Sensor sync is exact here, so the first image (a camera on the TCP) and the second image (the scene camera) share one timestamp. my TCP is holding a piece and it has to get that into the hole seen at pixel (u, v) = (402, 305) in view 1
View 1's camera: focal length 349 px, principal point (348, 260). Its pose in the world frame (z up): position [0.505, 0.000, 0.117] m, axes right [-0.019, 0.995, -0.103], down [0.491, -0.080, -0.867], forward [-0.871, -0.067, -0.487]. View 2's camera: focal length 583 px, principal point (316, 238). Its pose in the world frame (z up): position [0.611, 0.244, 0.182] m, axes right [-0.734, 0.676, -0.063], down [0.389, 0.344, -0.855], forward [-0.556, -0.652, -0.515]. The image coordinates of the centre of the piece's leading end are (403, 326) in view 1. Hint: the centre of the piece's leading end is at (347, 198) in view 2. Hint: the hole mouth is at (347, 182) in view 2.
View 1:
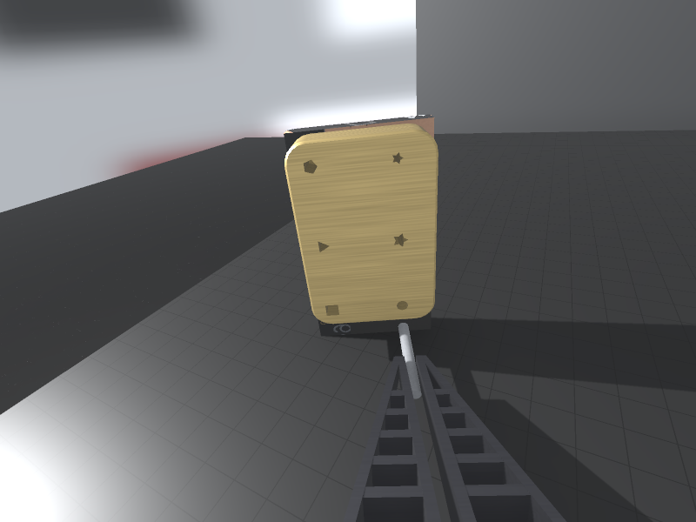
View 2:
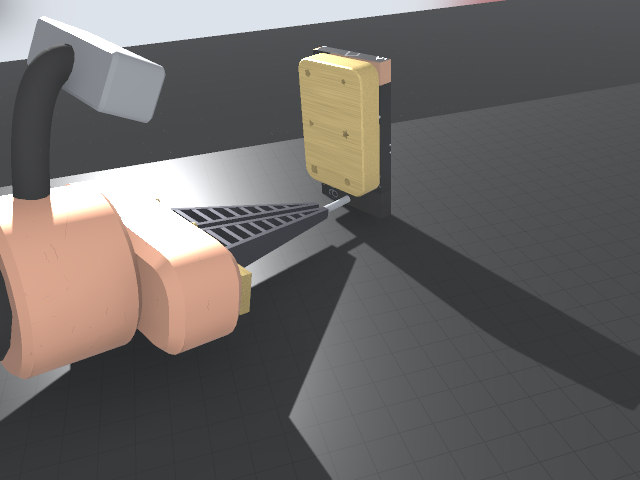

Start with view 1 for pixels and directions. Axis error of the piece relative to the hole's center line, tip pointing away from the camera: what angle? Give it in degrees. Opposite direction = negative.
0

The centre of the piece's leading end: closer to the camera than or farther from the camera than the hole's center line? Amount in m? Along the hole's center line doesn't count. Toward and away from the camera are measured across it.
Farther, 0.0113 m
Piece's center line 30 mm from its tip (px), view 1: (412, 380)
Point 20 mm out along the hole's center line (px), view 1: (408, 337)
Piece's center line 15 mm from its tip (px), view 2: (330, 207)
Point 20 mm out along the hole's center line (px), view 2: (323, 193)
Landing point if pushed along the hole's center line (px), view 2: (347, 198)
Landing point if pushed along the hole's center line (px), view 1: (403, 326)

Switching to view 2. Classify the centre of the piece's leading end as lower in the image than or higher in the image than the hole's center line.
Lower

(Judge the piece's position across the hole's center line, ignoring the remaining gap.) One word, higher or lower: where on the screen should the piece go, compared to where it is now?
higher

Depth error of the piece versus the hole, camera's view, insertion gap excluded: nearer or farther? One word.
farther

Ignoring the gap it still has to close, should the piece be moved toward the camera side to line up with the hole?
Yes
